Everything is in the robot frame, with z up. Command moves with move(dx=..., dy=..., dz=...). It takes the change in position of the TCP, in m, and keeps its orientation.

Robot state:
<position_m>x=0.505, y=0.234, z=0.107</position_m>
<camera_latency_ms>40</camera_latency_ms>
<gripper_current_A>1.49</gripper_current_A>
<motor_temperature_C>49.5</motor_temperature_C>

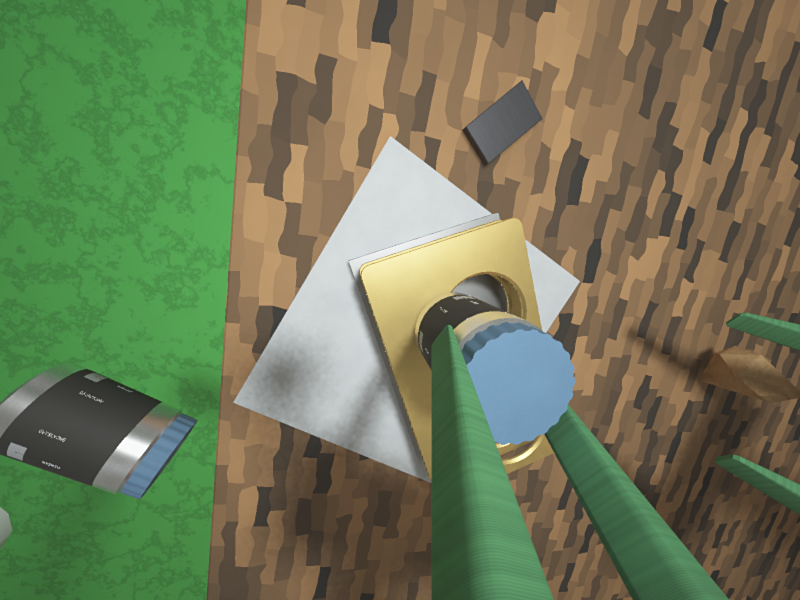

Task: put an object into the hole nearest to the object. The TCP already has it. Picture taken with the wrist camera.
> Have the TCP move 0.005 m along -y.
move(dx=0.000, dy=-0.005, dz=0.000)
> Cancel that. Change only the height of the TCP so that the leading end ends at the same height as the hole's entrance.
move(dx=0.000, dy=0.000, dz=-0.002)
